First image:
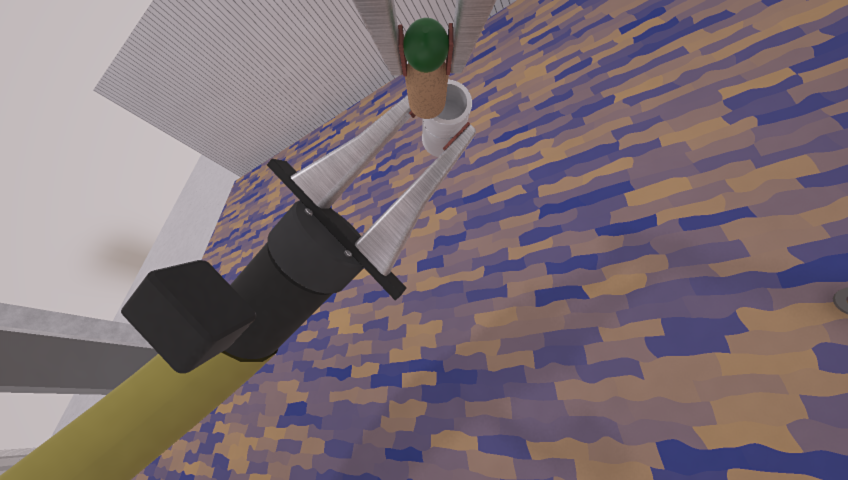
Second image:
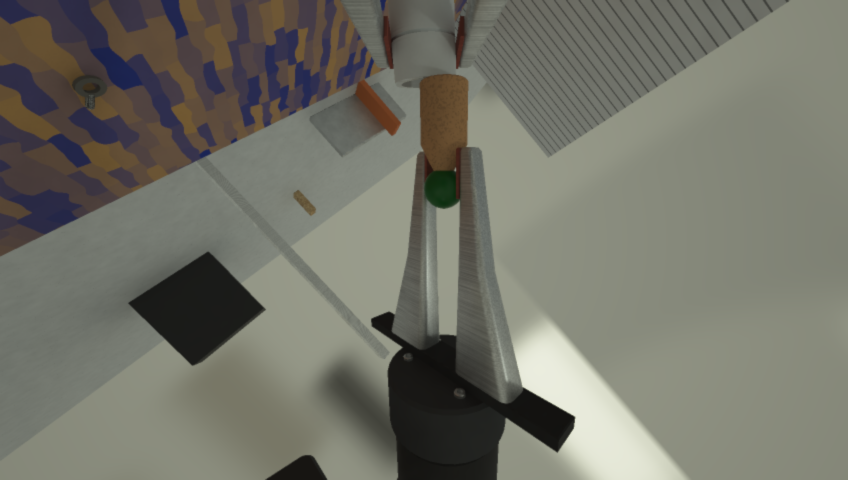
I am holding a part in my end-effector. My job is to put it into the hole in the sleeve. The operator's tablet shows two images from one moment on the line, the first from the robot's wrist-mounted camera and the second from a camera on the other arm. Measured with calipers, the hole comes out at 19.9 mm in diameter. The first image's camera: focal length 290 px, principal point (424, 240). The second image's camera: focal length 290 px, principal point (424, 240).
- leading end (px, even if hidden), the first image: (427, 101)
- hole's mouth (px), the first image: (447, 101)
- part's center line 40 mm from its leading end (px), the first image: (426, 47)
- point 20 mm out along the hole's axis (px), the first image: (452, 74)
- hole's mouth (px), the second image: (425, 83)
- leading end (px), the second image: (443, 81)
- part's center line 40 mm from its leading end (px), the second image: (443, 187)
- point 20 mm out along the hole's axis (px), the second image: (428, 135)
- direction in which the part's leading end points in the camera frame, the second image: [-0.02, -0.97, -0.23]
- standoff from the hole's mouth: 1.2 mm
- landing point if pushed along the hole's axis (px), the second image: (443, 78)
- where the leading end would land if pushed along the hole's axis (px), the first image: (427, 102)
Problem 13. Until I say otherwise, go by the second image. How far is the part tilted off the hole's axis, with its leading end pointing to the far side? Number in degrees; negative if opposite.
6
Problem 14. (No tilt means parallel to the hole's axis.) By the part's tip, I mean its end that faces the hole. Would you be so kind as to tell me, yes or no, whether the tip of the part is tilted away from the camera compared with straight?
Yes
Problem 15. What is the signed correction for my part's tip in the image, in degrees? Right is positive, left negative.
-3°
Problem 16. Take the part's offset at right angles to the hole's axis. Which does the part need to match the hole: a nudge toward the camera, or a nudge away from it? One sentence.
It needs a nudge away from the camera.
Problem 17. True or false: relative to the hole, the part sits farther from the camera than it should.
False
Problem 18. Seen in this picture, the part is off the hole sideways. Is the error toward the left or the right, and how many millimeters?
Toward the right, 7.2 mm
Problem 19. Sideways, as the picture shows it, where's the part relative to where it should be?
Too far right
